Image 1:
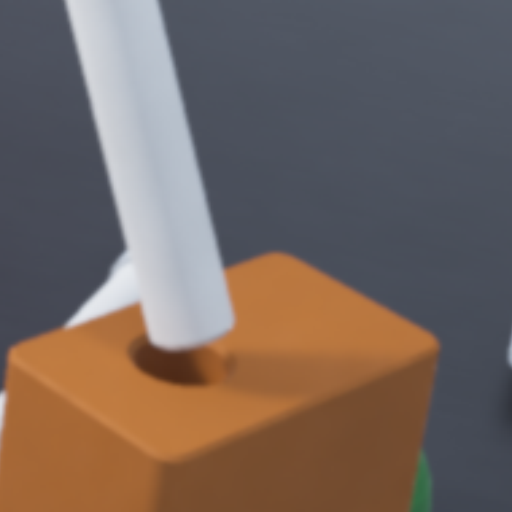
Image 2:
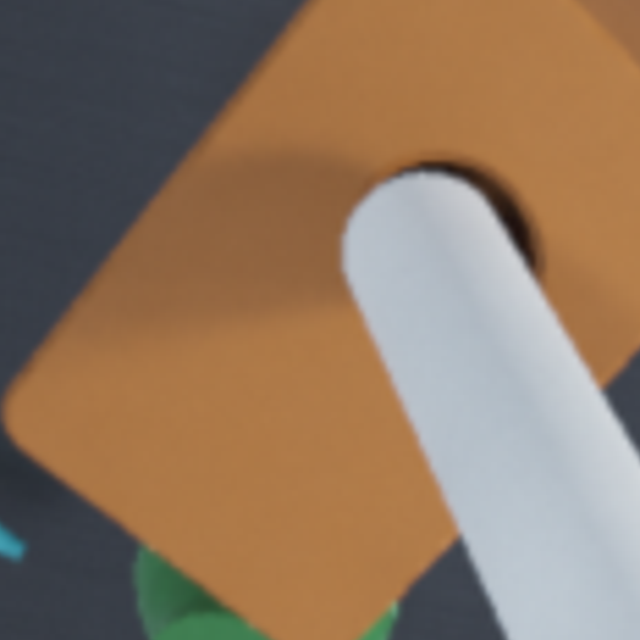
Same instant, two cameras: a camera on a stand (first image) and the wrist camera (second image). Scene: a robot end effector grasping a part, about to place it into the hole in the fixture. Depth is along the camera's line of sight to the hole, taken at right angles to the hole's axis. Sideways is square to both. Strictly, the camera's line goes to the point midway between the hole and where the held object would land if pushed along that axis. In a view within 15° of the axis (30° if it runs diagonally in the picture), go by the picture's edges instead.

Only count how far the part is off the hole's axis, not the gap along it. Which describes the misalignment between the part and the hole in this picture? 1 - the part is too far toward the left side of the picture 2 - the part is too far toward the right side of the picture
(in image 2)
1
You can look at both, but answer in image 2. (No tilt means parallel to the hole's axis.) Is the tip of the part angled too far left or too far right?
Too far left
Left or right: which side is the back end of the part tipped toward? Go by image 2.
Right
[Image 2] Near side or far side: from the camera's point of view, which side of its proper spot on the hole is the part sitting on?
Near side
